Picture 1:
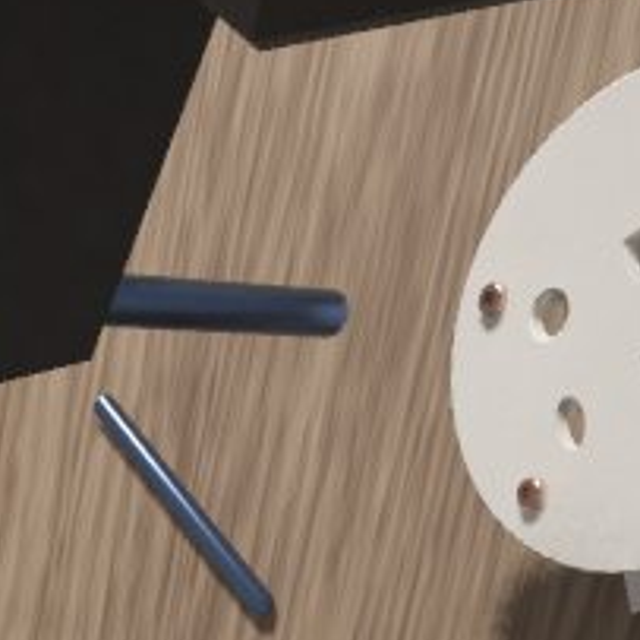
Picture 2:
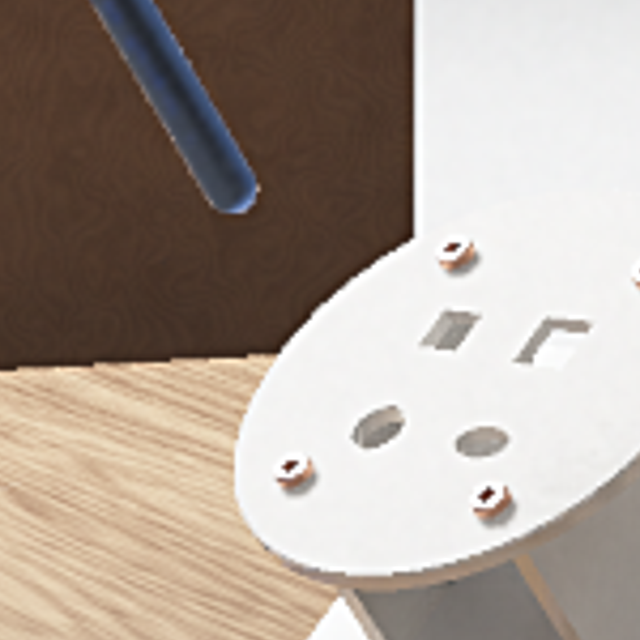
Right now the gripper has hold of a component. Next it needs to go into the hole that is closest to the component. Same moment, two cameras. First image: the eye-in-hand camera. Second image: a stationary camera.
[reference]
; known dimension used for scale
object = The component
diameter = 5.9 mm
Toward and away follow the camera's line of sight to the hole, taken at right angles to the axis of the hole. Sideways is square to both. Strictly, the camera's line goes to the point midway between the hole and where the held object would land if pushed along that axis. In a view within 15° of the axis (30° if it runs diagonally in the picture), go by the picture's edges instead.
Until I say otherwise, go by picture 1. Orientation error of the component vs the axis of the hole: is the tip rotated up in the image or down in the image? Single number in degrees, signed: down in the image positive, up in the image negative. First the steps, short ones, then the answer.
Tip at [345, 315]
30 mm back along its center line: [141, 302]
If it were straight, that would be at [137, 318]
The difference has a component of 16.5 px up in the image
At about 9.05 px/mm, that's 16.5 / 9.05 = 1.8 mm
Its back end leans asin(1.8 / 30) = 3° that way, so its tip points down in the image
So: 3
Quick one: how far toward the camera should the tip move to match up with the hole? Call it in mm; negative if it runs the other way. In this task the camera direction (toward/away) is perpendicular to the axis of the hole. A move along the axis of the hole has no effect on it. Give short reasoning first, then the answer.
Picture 1: tip at [345, 315], hole at [548, 314]
Picture 2: tip at [242, 207], hole at [378, 427]
Let g be the gap along the axis, d the offset away from picture 1's camera, and s the offset downward in picture 1
s ≈ -0.5 mm
In picture 1 it looks 24.2 mm out along the axis: 0.7 g + 0.71 d = 24.2
In picture 2 it looks 0.3 mm across the axis (right is positive): -0.99 d + 0.12 s = 0.3
Solving: g = 34.9 mm, d = -0.4 mm
So: -0.4
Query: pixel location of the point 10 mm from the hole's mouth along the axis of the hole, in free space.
[493, 315]
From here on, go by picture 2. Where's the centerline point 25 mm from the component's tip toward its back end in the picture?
[139, 32]
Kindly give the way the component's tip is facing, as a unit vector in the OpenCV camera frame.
[0.42, 0.74, 0.53]
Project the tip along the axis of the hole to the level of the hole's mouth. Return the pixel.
[379, 424]
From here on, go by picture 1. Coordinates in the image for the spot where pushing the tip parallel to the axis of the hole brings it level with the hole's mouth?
[550, 311]
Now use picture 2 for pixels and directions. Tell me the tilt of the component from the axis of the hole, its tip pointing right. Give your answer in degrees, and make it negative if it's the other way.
-2
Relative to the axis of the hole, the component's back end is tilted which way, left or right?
right
